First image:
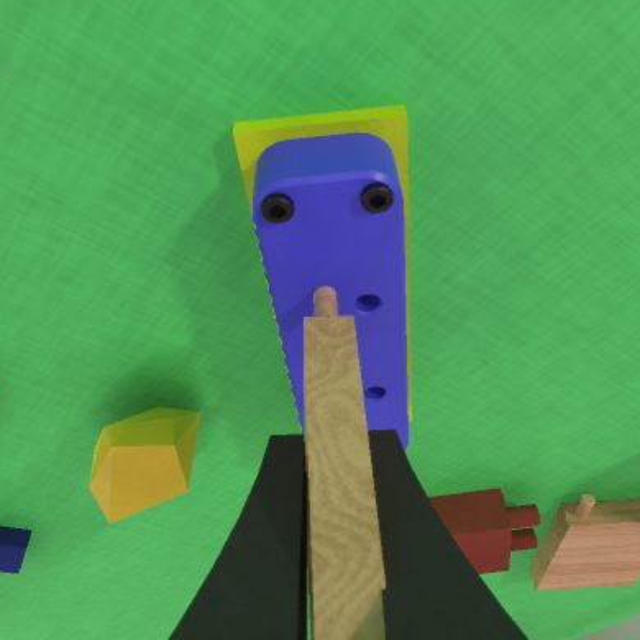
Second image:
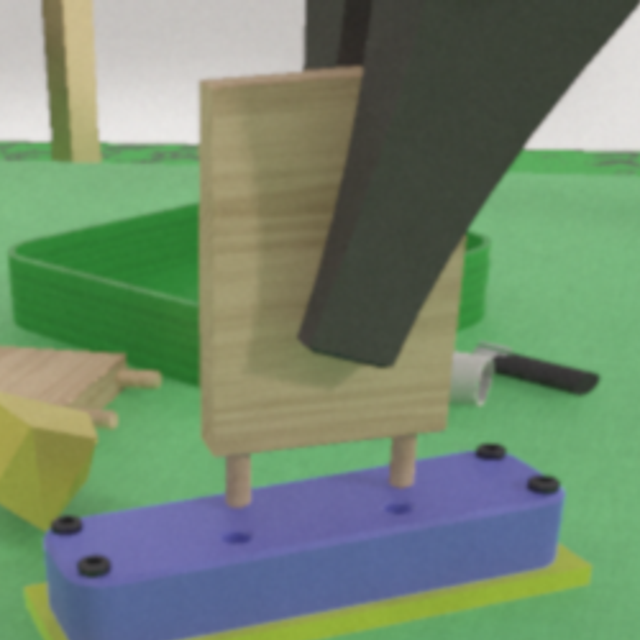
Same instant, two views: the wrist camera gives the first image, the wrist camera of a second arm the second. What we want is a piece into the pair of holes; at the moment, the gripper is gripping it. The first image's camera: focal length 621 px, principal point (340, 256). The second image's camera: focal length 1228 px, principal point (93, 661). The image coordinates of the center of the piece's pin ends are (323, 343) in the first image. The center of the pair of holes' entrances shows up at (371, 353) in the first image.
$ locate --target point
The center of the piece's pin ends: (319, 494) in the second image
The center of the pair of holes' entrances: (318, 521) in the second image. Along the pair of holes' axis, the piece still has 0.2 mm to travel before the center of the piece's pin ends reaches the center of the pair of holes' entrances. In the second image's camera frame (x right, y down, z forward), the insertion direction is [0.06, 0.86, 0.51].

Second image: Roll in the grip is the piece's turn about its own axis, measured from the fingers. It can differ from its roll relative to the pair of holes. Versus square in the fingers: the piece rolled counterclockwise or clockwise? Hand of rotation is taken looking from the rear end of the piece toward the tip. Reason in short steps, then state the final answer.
Across its tip, its midline runs from (226, 505) to (411, 483)
Square in the fingers, that would run from (227, 507) to (409, 481)
So it's rolled about 3° clockwise
Final answer: clockwise

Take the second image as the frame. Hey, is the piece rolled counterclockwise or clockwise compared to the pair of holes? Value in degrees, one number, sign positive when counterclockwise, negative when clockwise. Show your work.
Across its tip, its midline runs from (226, 505) to (411, 483)
Matched to the pair of holes, that would run from (229, 510) to (406, 479)
So it's rolled about 7° clockwise
Final answer: -7

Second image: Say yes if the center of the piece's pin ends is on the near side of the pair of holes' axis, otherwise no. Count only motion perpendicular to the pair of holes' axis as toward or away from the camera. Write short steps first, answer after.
The second image: tip at (319, 494), pair of holes at (318, 521)
The first image: tip at (323, 343), pair of holes at (371, 353)
Let g be the gap along the axis, d the offset away from the second image's camera, and s the offset to the right in the second image
s ≈ 0.0 mm
In the second image it looks 5.5 mm out along the axis: 0.91 g + 0.42 d = 5.5
In the first image it looks -11.3 mm across the axis (right is positive): -0.89 d + 0.46 s = -11.3
Solving: g = 0.2 mm, d = 12.7 mm
Final answer: no

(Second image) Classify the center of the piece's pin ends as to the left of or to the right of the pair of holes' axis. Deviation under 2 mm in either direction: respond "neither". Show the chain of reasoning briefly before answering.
Tip at (319, 494), pair of holes at (318, 521)
Gap along the axis ≈ 0.2 mm
Pushed straight in, it lands at (319, 495)
Its miss has a component of 0.1 px right
Scale that way ≈ 5.04 px/mm
Offset = 0.1 / 5.04 = 0.0 mm
Final answer: neither

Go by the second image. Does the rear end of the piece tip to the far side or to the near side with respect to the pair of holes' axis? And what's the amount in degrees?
1 degree to the near side
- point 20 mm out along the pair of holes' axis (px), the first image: (380, 422)
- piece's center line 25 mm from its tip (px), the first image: (329, 434)
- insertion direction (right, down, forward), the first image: [-0.06, -0.66, 0.75]
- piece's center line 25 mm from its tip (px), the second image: (325, 376)
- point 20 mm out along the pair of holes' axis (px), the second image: (322, 424)
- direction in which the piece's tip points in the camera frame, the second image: [0.05, 0.85, 0.53]
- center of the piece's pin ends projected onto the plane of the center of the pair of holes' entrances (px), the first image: (323, 342)

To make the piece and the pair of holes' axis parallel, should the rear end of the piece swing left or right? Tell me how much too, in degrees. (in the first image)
1 degree left
